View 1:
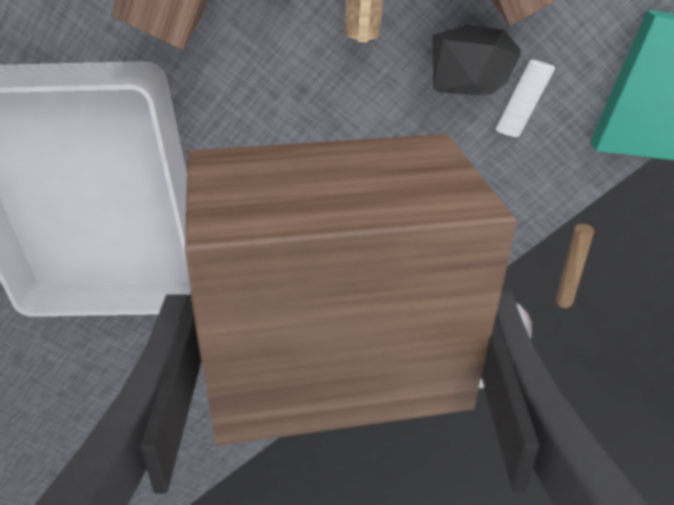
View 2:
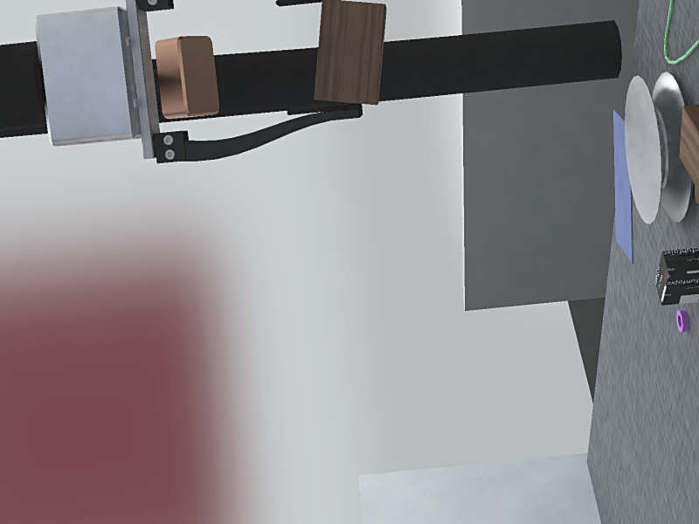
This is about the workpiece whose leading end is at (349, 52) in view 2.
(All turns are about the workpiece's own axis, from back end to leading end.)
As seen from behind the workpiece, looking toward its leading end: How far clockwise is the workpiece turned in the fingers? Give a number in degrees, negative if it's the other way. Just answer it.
-11

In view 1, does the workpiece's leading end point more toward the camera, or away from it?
away

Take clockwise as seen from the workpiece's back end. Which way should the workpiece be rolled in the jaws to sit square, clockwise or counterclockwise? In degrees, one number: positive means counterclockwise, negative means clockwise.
-11

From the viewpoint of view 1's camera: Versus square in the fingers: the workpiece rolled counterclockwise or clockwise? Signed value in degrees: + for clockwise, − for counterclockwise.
-11

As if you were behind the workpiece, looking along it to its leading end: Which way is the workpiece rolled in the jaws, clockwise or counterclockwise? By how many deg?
counterclockwise, 11°
